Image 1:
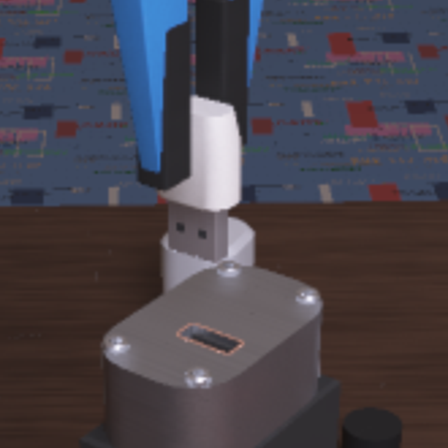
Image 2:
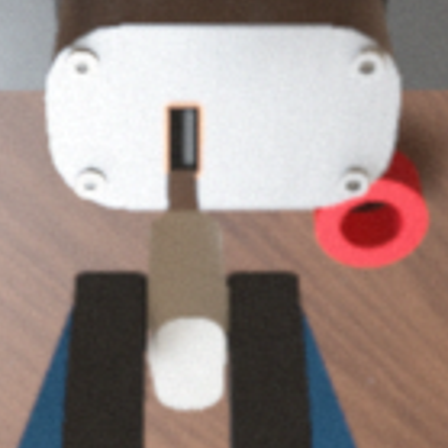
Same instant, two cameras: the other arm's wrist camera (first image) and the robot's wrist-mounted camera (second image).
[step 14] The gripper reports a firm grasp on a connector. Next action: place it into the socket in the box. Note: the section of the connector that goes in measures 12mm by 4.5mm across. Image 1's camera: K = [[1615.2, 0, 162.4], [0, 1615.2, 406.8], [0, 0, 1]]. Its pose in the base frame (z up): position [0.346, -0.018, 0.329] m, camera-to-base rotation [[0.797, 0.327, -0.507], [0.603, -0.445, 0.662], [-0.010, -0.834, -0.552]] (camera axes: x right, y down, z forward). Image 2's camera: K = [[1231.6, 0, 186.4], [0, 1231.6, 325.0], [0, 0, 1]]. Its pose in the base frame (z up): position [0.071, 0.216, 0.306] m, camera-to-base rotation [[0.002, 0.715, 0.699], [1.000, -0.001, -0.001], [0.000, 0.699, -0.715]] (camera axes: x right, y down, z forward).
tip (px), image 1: (198, 252)
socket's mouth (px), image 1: (209, 338)
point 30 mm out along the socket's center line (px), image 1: (210, 208)
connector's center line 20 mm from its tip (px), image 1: (197, 159)
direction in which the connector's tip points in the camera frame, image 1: [0.02, 0.86, 0.51]
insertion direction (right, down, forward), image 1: [0.01, 0.83, 0.55]
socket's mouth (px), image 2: (183, 140)
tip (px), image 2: (181, 206)
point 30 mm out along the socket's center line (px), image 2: (182, 275)
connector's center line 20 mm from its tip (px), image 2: (186, 303)
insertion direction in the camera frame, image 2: [0.00, -0.70, 0.72]
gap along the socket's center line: 1.92 cm
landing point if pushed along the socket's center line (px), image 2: (182, 124)
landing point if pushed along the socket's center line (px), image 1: (198, 334)
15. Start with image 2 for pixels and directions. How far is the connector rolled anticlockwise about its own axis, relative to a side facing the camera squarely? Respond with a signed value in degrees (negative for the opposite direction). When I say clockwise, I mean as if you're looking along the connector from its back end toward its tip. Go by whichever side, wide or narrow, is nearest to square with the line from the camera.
-2
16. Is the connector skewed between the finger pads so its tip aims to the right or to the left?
left
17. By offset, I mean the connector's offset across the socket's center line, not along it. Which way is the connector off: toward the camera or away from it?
Toward the camera, 2.9 mm.
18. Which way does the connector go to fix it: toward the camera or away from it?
Away from the camera, 2.9 mm.
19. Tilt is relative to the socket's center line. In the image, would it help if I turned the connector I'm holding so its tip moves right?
Yes
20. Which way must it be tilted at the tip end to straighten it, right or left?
right
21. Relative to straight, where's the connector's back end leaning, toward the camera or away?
It's leaning toward the camera.
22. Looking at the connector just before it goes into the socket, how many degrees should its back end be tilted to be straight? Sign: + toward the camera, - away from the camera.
-2°
